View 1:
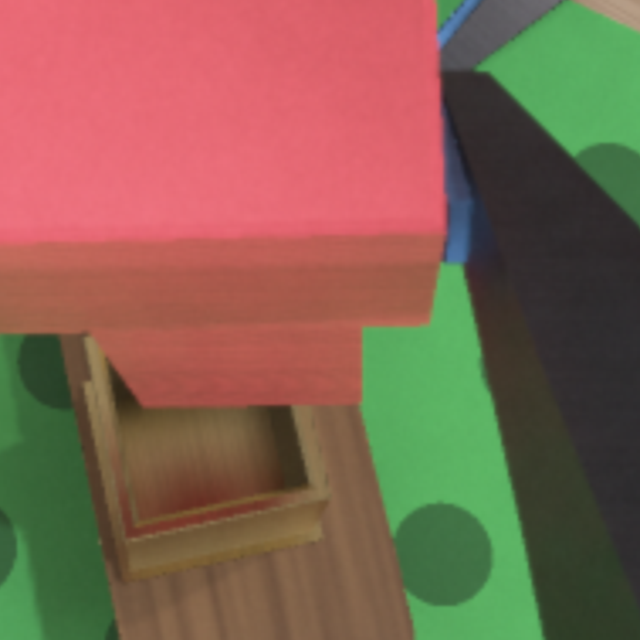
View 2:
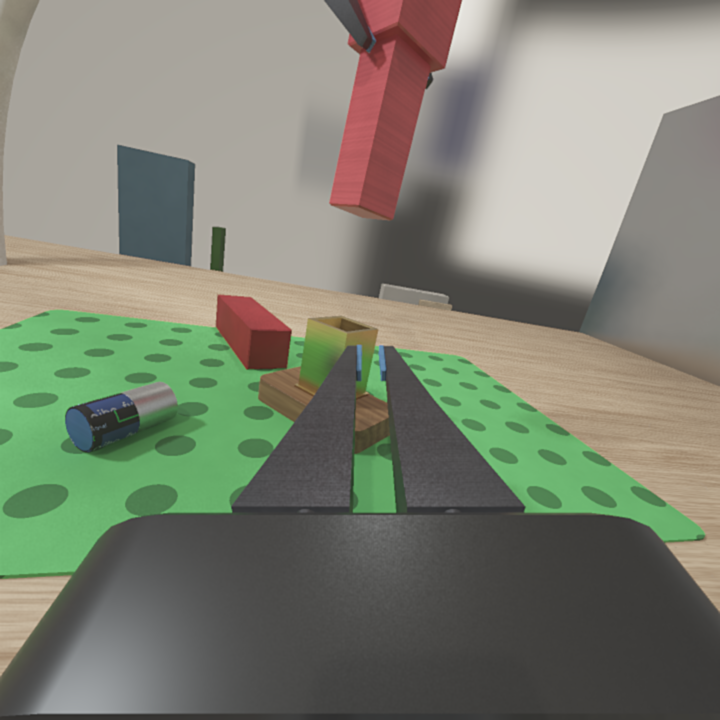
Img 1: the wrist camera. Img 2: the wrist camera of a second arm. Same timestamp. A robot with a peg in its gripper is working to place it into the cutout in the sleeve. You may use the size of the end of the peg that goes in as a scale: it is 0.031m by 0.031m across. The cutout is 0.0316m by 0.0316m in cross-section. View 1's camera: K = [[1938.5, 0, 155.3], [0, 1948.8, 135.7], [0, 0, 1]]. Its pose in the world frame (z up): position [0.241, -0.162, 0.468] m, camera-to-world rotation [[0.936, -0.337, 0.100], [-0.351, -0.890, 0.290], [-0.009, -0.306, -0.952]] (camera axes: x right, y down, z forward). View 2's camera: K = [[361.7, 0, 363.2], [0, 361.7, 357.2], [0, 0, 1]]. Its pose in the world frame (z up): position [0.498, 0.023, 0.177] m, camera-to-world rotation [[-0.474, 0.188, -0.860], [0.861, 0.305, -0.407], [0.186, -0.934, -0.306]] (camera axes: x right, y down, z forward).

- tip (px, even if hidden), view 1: [250, 299]
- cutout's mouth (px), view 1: [205, 416]
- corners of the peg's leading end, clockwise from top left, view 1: [152, 206], [347, 201], [352, 397], [152, 400]
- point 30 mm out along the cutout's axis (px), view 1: [208, 385]
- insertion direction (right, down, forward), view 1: [0.01, 0.31, 0.95]
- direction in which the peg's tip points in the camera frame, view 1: [0.10, 0.28, 0.95]
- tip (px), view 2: [360, 213]
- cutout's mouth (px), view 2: [343, 323]
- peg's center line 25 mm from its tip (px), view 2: [369, 173]
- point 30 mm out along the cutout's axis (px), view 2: [350, 283]
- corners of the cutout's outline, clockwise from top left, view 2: [314, 318], [341, 316], [372, 327], [346, 331]
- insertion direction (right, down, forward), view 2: [-0.19, 0.93, 0.31]
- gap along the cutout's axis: 77.4 mm
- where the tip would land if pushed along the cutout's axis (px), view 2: [341, 324]
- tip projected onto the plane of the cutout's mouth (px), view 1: [235, 396]
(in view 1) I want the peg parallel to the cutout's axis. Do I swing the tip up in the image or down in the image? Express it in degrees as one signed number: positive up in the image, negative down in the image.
-1
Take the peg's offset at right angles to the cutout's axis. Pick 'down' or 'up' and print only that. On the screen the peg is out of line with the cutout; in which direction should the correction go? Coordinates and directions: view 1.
down
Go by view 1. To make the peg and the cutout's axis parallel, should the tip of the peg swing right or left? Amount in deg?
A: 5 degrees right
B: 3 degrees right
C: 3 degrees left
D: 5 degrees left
D
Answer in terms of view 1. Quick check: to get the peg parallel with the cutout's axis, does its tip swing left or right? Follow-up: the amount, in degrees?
5 degrees left
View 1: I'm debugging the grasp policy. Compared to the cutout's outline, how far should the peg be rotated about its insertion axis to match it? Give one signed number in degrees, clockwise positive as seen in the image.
-12°
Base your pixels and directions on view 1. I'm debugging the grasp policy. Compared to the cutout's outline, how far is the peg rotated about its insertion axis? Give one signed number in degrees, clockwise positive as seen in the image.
12°
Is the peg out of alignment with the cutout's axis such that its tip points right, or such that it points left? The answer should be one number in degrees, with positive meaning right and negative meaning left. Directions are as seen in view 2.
-3
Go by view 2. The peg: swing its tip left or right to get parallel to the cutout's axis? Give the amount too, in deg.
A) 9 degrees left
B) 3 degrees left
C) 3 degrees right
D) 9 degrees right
C
